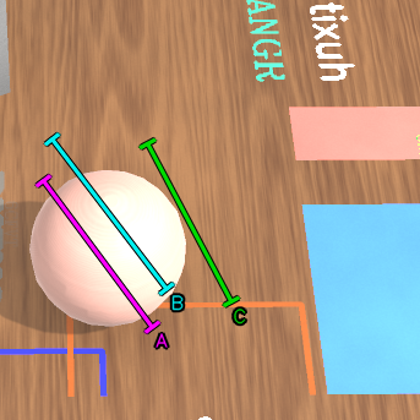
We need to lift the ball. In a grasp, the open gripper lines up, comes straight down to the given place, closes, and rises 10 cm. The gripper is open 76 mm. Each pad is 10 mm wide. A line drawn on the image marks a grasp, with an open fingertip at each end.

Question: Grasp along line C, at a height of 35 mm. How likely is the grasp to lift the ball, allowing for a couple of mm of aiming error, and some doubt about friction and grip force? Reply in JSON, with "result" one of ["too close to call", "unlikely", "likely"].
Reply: {"result": "unlikely"}
